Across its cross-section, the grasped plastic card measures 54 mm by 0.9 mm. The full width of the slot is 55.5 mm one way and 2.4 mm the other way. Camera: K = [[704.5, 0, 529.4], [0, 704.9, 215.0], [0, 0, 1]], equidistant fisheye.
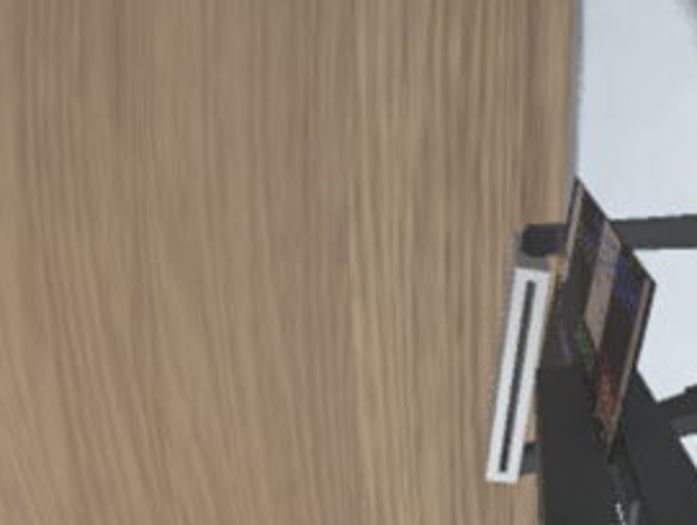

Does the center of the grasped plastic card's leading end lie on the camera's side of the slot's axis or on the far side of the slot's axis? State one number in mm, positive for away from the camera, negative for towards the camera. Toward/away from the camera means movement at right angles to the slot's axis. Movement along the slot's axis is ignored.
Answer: -26.1

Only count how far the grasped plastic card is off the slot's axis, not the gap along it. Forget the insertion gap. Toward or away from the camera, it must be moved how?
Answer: Away from the camera

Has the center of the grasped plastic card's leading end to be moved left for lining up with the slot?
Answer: yes

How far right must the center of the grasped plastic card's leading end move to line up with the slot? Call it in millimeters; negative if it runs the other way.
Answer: -13.4

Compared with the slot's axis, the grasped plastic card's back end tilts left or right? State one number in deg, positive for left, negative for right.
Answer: 0

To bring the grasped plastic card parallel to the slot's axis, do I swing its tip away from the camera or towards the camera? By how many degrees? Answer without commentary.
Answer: 1° away

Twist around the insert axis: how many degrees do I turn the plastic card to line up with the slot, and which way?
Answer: 2°, counterclockwise

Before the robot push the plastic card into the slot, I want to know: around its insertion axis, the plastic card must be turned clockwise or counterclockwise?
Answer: Counterclockwise

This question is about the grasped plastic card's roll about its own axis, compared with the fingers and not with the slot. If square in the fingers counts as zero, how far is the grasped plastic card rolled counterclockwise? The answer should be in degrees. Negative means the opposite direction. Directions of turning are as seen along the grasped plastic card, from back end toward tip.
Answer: -8
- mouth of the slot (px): x=516, y=382
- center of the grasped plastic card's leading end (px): x=555, y=284
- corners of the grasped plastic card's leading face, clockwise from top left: x=573, y=181, x=577, y=182, x=539, y=379, x=535, y=378
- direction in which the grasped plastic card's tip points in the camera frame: [-0.04, -0.20, 0.98]
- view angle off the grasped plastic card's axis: 18°
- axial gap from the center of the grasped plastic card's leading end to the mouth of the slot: 3.8 mm
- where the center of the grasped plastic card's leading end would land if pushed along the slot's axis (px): x=554, y=280
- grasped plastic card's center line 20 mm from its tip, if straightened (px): x=563, y=310
